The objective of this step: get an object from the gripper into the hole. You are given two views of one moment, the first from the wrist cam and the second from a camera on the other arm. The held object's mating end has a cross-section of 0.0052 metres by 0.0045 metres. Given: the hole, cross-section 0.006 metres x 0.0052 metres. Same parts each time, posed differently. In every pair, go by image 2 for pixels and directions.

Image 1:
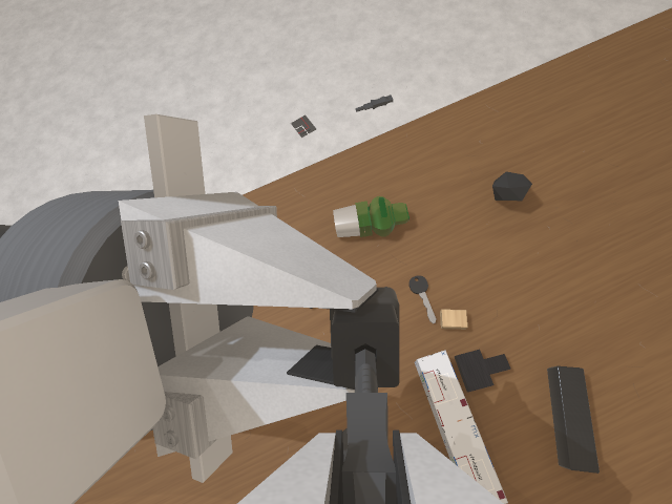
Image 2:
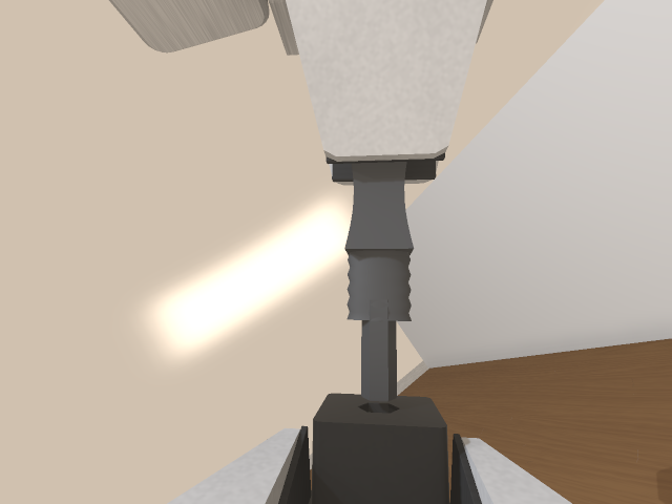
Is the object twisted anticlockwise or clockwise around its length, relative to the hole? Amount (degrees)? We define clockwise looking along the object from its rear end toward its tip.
0°

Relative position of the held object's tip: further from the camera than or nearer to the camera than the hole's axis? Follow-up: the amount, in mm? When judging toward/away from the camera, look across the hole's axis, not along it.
0.1 mm nearer
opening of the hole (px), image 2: [378, 407]

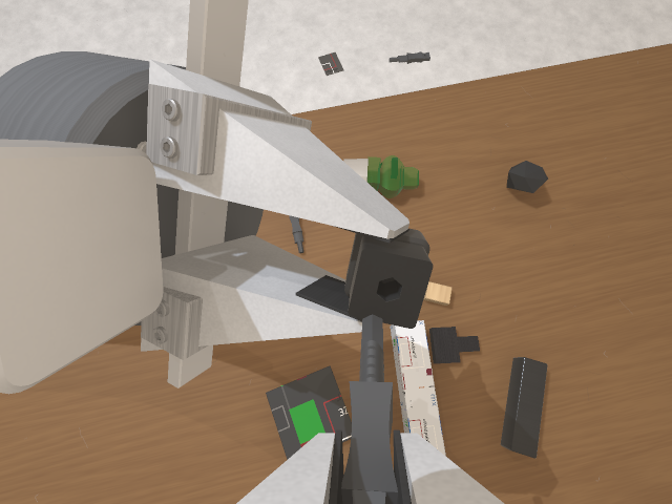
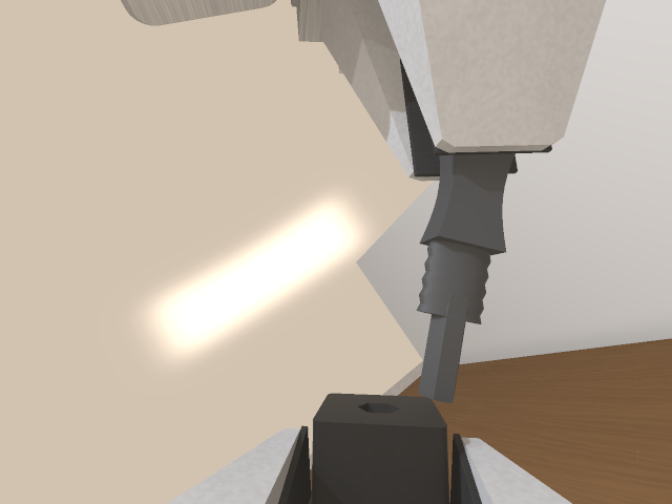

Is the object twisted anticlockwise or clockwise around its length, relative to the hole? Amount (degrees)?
14° anticlockwise

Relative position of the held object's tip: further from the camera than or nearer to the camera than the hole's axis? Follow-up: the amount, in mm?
1.5 mm nearer
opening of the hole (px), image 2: [378, 407]

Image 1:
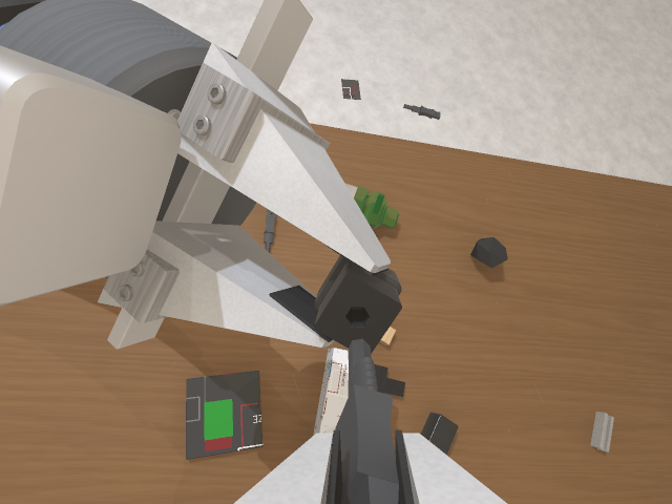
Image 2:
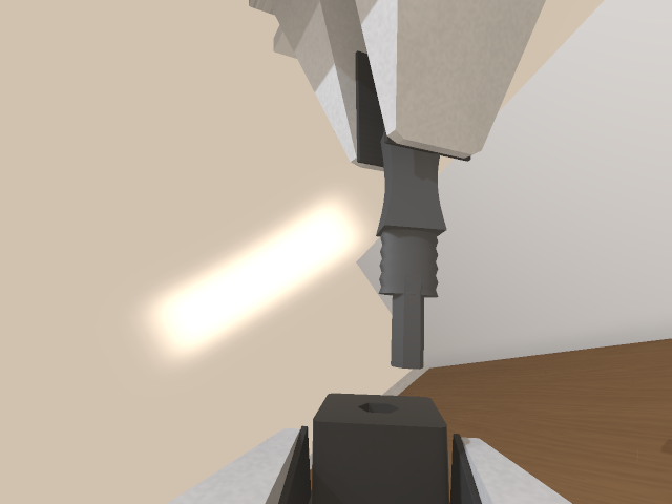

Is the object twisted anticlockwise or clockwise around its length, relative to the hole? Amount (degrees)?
11° anticlockwise

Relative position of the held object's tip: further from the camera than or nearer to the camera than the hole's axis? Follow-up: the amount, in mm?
3.1 mm further
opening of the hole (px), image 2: [378, 407]

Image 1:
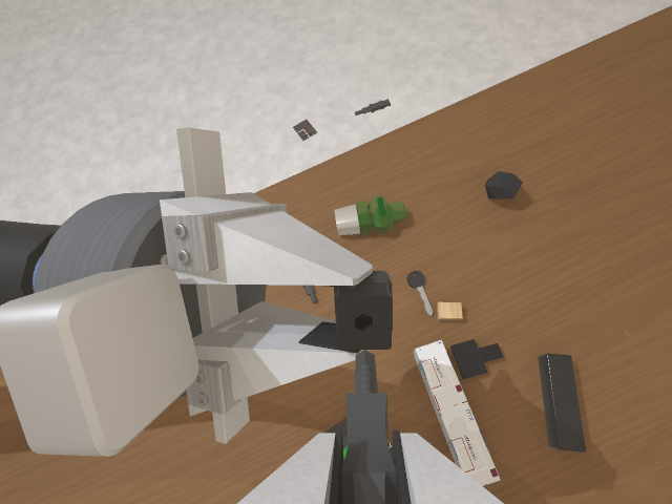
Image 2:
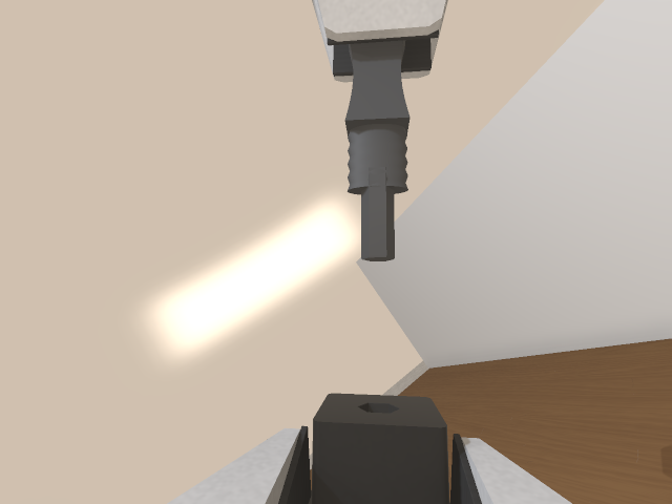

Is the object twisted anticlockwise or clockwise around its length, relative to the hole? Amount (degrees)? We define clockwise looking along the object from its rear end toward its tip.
0°

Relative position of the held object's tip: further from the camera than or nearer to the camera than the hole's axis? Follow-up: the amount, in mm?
0.0 mm
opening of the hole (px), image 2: [378, 407]
